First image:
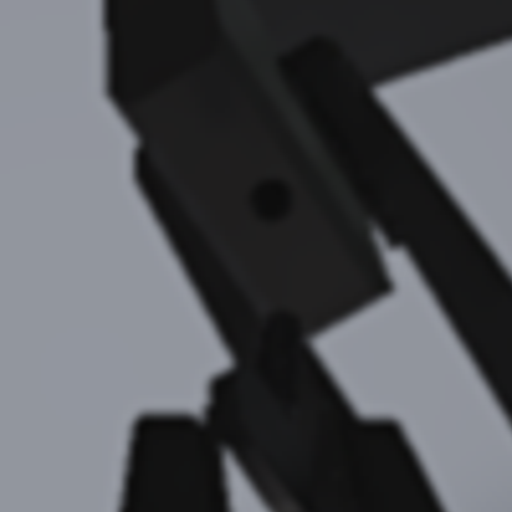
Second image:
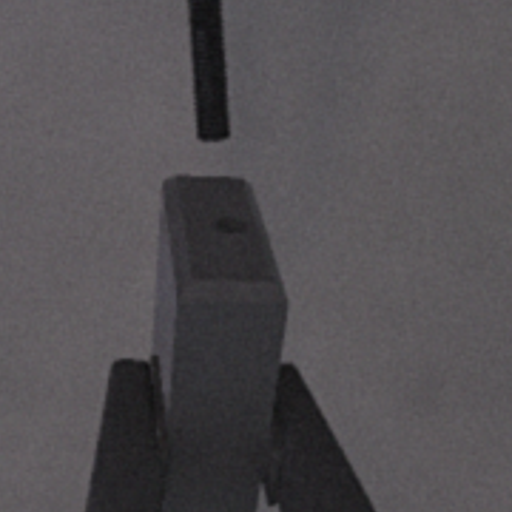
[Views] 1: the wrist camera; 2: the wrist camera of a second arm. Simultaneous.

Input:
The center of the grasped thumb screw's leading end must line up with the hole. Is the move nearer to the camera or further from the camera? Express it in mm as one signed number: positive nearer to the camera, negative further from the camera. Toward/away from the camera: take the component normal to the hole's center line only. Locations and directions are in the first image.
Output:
8.0
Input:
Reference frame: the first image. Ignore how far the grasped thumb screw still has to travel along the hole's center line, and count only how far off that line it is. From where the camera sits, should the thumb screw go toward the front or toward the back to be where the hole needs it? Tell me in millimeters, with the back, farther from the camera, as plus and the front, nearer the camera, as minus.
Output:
-8.0 mm
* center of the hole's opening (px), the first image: (272, 200)
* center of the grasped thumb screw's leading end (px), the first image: (282, 329)
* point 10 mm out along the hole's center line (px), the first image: (280, 234)
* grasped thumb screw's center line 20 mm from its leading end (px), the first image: (271, 415)
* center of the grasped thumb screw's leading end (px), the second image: (213, 137)
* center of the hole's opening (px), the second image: (230, 225)
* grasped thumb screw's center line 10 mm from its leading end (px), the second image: (209, 68)
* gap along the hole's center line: 17.2 mm
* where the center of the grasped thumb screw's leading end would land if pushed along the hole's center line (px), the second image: (204, 245)
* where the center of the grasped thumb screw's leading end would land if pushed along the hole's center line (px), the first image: (268, 265)
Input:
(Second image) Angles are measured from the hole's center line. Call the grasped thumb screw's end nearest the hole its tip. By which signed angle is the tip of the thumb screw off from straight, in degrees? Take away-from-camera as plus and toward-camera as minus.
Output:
-4.2°
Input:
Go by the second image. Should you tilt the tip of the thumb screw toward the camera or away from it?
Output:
away
